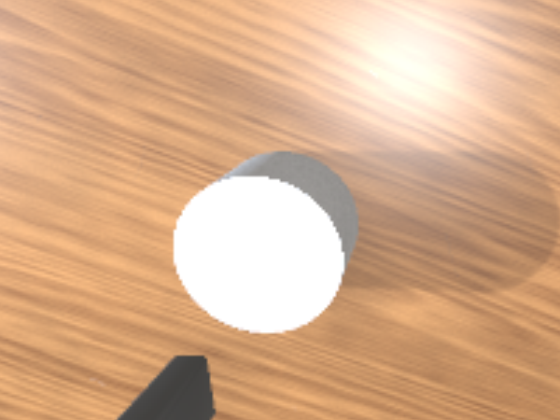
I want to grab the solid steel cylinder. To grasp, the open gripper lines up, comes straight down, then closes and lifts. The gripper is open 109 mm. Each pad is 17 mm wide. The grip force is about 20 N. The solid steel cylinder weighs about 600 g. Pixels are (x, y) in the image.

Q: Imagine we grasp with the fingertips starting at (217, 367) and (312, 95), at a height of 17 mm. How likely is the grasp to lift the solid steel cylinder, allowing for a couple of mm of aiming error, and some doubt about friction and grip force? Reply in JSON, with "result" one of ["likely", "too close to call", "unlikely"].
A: {"result": "likely"}
